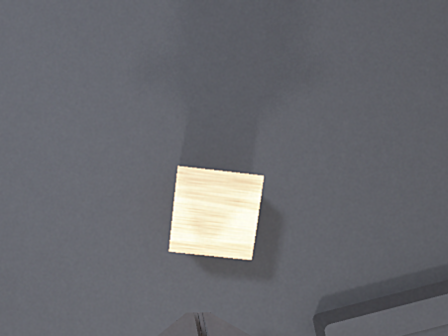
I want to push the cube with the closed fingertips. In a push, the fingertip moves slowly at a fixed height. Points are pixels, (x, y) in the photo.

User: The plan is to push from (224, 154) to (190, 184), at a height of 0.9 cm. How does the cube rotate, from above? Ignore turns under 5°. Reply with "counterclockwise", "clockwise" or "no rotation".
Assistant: counterclockwise
